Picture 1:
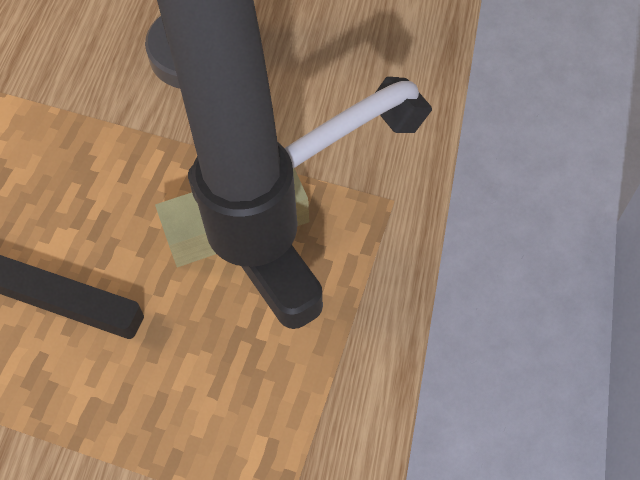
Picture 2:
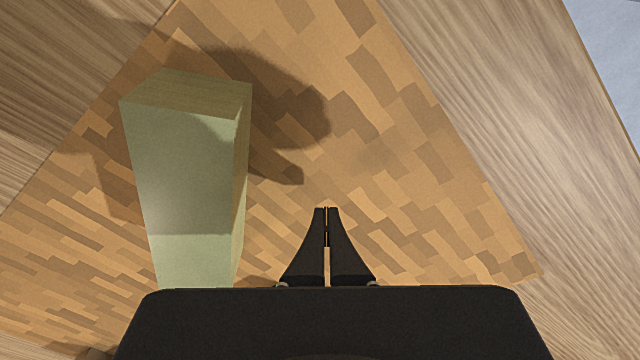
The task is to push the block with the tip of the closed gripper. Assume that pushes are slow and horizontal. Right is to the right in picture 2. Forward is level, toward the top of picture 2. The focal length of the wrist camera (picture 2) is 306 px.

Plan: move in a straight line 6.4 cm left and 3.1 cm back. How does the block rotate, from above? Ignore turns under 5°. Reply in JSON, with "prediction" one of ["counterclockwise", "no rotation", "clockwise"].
{"prediction": "clockwise"}

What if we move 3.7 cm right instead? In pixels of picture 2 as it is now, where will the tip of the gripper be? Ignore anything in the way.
(395, 214)
